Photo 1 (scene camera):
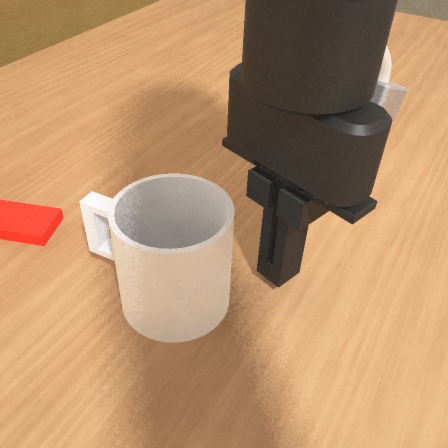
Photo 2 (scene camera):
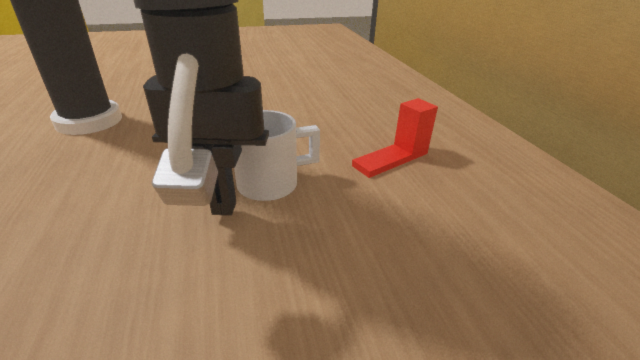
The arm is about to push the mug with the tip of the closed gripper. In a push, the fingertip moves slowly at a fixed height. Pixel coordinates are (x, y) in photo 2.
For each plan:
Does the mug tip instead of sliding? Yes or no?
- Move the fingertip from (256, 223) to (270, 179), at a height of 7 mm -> No
